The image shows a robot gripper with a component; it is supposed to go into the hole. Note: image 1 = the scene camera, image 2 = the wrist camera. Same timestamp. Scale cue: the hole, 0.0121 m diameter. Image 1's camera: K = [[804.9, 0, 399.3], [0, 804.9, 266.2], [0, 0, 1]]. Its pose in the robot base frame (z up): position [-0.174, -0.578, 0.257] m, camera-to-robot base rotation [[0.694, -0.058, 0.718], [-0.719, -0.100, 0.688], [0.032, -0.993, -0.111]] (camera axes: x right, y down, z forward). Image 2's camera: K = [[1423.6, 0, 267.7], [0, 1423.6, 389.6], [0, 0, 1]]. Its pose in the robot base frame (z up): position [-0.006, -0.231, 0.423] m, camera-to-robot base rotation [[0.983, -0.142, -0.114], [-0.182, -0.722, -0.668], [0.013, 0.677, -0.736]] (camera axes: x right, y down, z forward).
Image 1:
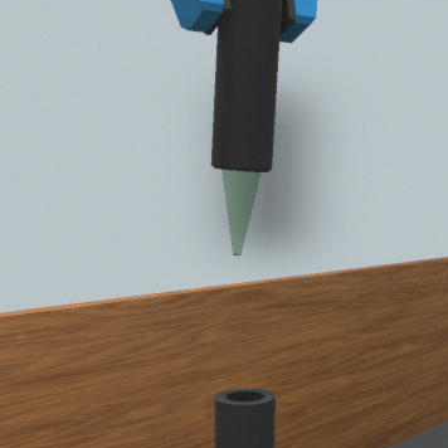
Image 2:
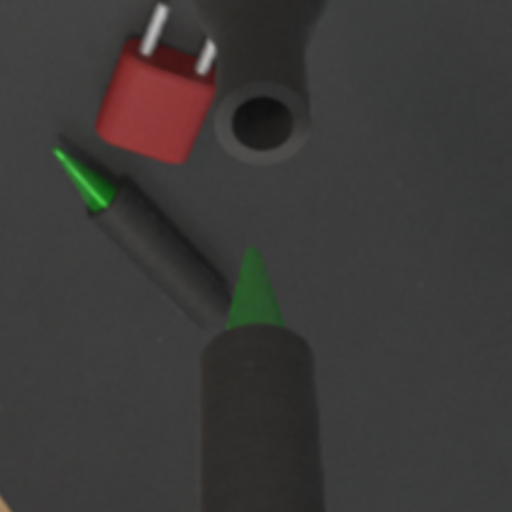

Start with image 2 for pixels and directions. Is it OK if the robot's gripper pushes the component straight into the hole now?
Not yet. Tilt the component's tail end 3° to the near side, pivoting on its leading end. Move the component 0.2 cm right and 0.3 cm to the far side. Then slide it straight in.
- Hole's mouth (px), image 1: [245, 396]
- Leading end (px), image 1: [237, 254]
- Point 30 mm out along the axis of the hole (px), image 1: [246, 300]
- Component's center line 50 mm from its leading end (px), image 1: [246, 87]
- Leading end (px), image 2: [252, 252]
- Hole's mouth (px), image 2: [262, 124]
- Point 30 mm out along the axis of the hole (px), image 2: [264, 216]
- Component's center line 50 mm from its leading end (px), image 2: [261, 480]
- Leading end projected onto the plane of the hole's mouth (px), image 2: [251, 113]
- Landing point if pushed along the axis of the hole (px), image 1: [235, 395]
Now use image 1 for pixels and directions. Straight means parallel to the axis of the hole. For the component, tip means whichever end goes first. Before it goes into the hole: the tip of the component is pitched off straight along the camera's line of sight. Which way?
Away from the lens
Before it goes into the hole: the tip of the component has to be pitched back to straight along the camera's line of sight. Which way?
Toward the lens
